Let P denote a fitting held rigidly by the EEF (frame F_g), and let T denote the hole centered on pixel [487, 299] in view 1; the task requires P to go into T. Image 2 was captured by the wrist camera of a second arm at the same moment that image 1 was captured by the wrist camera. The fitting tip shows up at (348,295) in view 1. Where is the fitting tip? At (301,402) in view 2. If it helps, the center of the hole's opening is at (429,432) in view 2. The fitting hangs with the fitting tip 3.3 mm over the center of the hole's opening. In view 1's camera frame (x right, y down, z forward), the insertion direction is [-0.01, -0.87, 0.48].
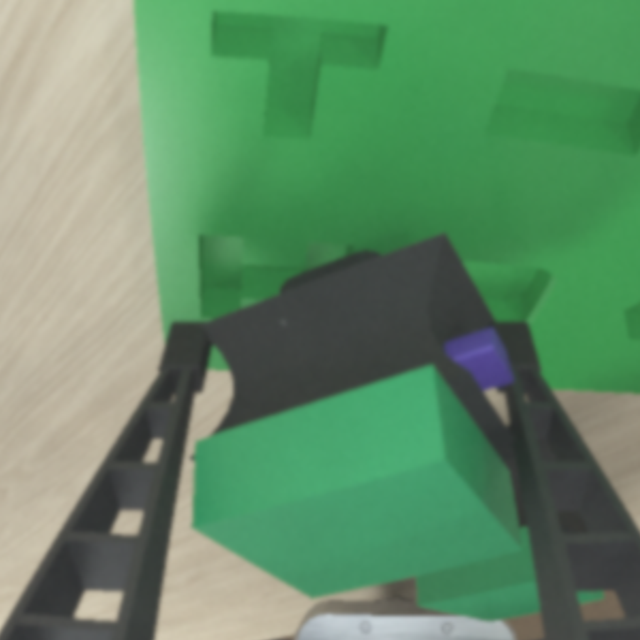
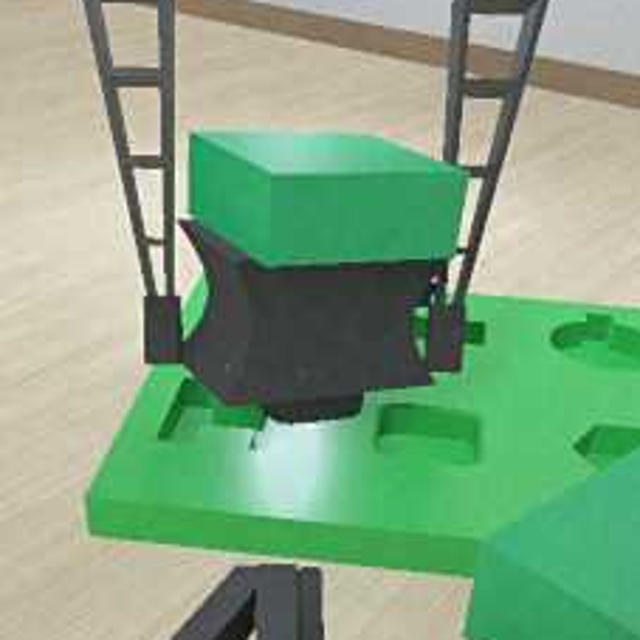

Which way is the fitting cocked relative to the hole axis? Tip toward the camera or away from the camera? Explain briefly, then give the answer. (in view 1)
Tip at (348,295)
50 mm back along its center line: (365,512)
If it were straight, that would be at (350,524)
The difference has a component of 9.7 px toward the camera
At about 1.8 px/mm, that's 9.7 / 1.8 = 5.4 mm
Its rear end leans asin(5.4 / 50) = 6° that way, so its tip points away from the camera
So: away
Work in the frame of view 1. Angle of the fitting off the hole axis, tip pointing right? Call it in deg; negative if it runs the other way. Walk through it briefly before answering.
Tip at (348,295)
50 mm back along its center line: (365,512)
If it were straight, that would be at (350,524)
The difference has a component of 17.6 px right
At about 5.54 px/mm, that's 17.6 / 5.54 = 3.2 mm
Its rear end leans asin(3.2 / 50) = 4° that way, so its tip points left
So: -4
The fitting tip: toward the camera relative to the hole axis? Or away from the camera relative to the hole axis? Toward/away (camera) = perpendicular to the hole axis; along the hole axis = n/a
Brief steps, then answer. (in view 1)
View 1: tip at (348,295), hole at (487,299)
View 2: tip at (301,402), hole at (429,432)
Let g be the gap along the axis, d the offset away from view 1's camera, and s the offset to the right in view 1
s ≈ -29.9 mm
In view 1 it looks -4.0 mm out along the axis: 0.84 g + 0.54 d + 0.05 s = -4.0
In view 2 it looks 3.4 mm out along the axis: 0.87 g - 0.48 d + 0.14 s = 3.4
Solving: g = 3.3 mm, d = -9.8 mm
So: toward
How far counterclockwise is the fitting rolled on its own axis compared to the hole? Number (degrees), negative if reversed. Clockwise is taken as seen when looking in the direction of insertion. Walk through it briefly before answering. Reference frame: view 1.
Across its tip, its midline runs from (301,312) to (398,277)
Matched to the hole, that would run from (294,293) to (401,297)
So it's rolled about 34° counterclockwise
So: 34
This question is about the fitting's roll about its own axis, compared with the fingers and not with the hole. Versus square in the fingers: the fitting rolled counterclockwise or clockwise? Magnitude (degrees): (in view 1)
counterclockwise, 26°
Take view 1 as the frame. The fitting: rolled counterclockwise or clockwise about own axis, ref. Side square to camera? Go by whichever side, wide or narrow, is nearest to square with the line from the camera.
counterclockwise
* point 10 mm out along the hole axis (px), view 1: (491,338)
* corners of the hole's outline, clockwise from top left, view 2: (381,402), (480,412), (482,465), (374,454)
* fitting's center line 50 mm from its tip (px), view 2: (322,180)
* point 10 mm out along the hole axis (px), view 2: (434,395)
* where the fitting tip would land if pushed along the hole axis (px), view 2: (300,414)
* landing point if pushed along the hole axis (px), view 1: (348,282)
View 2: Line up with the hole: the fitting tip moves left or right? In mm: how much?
right, 31.3 mm
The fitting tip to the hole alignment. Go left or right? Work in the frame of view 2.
right
